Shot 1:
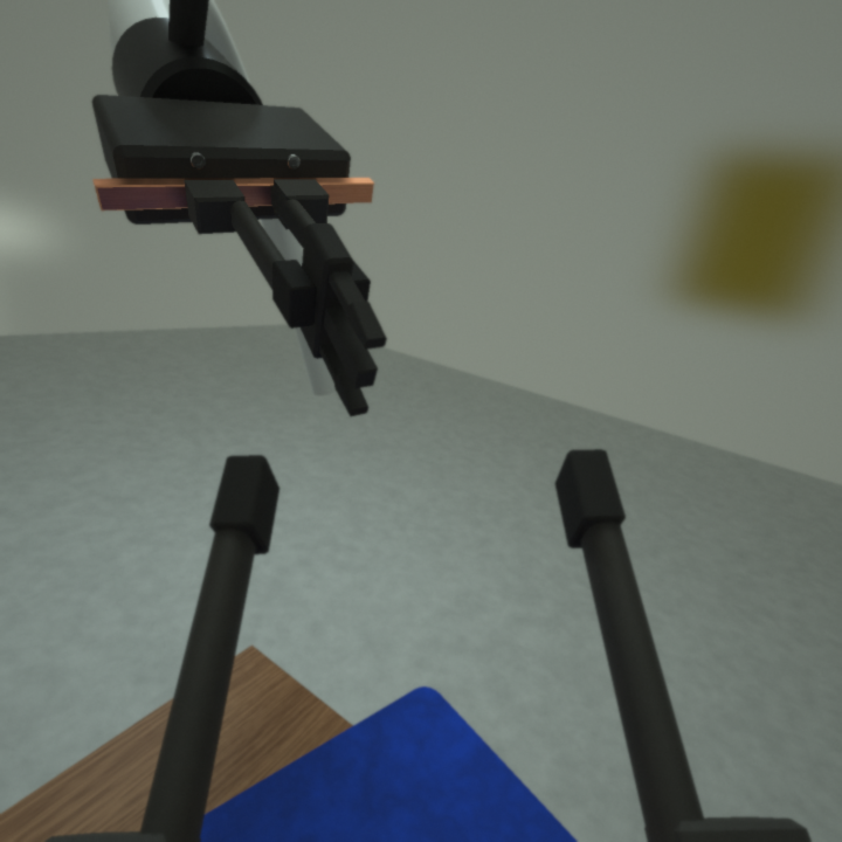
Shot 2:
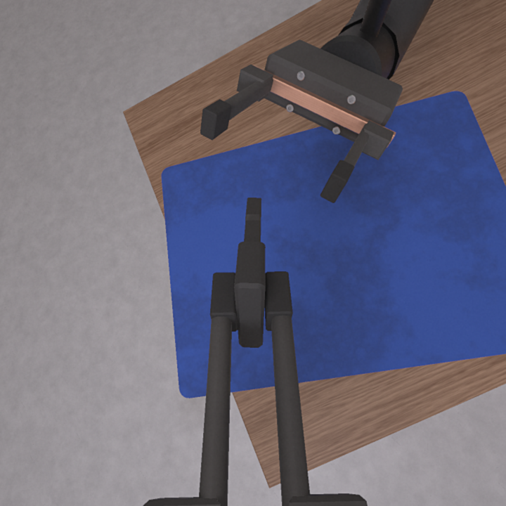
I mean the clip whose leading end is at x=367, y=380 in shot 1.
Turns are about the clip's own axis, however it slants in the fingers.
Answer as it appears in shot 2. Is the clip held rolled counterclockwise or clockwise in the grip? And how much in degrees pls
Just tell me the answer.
0°
